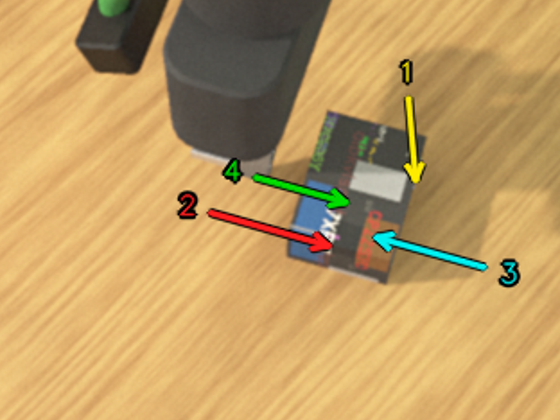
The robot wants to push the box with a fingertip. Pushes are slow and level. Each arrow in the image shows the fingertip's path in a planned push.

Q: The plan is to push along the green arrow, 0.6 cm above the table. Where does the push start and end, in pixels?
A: From (255, 177) to (345, 202)

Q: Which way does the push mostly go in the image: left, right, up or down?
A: right

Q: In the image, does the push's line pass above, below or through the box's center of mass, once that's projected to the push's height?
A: Through it

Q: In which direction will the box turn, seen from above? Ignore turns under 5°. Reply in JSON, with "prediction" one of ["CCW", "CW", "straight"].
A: {"prediction": "straight"}
